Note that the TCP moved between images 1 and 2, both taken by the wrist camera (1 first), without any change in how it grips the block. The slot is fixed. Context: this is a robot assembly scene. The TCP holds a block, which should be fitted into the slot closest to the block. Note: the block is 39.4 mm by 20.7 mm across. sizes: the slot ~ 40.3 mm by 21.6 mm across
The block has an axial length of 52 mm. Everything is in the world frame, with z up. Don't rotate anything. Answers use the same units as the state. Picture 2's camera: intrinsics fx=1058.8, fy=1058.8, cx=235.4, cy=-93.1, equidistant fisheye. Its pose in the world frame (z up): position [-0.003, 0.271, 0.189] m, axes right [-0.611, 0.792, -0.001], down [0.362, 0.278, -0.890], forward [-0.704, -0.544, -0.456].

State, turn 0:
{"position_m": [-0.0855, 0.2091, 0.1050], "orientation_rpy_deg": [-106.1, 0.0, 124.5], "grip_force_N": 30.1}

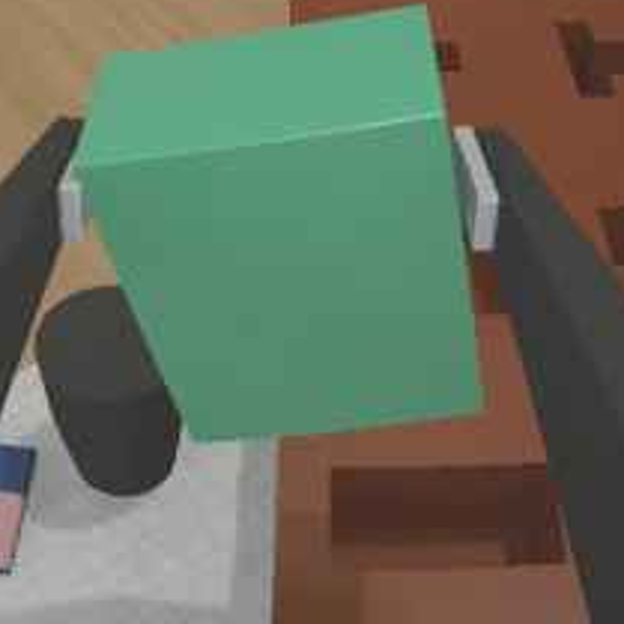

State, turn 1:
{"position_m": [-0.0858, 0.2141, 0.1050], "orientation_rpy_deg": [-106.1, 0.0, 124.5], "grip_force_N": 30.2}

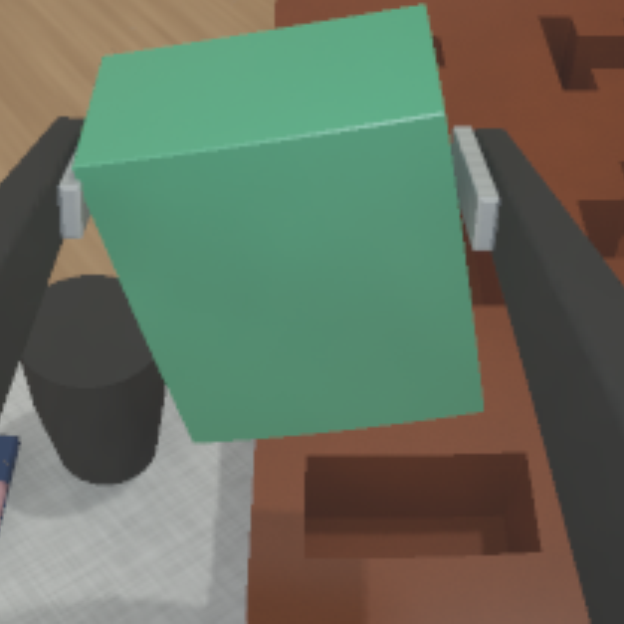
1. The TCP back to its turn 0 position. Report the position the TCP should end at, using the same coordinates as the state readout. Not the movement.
[-0.0855, 0.2091, 0.1050]
